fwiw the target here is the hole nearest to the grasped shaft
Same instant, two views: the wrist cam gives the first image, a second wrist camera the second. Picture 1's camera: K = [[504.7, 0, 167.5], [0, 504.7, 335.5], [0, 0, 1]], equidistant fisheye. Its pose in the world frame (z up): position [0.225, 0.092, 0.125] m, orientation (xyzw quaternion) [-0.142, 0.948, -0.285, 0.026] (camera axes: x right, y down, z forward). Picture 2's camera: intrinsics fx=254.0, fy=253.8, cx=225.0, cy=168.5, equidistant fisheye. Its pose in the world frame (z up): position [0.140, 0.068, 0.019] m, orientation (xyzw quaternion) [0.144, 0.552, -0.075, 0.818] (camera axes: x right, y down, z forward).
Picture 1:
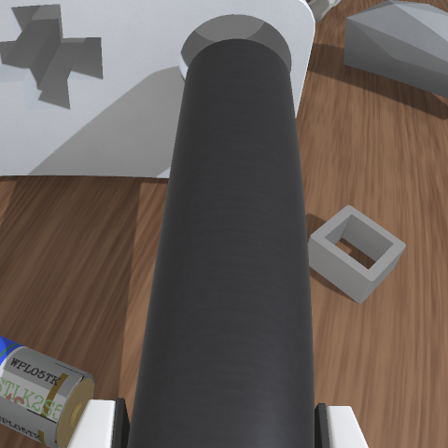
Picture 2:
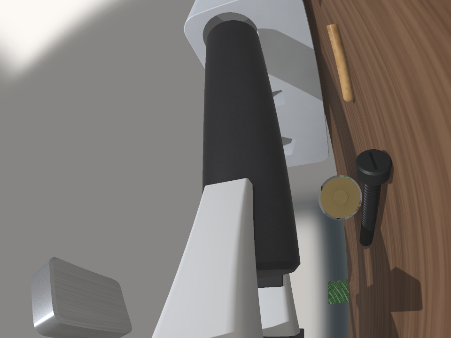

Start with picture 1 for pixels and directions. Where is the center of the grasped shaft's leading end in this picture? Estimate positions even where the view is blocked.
(238,80)

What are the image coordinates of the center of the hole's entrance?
(235,64)

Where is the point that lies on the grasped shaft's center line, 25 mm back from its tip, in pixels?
(237,128)

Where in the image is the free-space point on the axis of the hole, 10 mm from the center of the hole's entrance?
(238,79)

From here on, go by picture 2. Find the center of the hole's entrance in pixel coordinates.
(230,36)

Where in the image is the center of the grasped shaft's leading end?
(232,41)

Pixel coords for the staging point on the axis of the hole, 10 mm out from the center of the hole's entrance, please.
(229,44)

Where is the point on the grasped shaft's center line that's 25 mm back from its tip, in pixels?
(235,65)

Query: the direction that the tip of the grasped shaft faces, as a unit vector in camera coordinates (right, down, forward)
[-0.03, -0.87, 0.49]

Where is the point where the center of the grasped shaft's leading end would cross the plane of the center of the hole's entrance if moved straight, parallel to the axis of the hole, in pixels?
(233,35)

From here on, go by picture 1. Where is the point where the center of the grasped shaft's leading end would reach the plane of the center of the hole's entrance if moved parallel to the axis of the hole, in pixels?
(236,70)

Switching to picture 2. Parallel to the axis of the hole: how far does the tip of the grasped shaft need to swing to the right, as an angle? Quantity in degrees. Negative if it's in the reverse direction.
+5.3

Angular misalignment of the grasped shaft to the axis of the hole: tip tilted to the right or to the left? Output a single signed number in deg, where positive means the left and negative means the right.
+5.3

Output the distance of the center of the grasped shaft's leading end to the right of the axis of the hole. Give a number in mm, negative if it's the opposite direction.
+1.5

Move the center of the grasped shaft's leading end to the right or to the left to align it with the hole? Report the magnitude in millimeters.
Left, 1.5 mm

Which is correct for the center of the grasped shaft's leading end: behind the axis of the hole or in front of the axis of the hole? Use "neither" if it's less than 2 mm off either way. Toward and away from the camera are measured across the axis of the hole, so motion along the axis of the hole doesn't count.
neither

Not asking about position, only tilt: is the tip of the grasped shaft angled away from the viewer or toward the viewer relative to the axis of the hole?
Toward

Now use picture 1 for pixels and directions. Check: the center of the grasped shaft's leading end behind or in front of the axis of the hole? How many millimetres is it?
Behind, 1.9 mm

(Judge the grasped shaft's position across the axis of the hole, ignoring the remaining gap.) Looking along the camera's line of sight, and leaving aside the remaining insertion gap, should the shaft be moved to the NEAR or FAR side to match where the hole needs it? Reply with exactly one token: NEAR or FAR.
NEAR
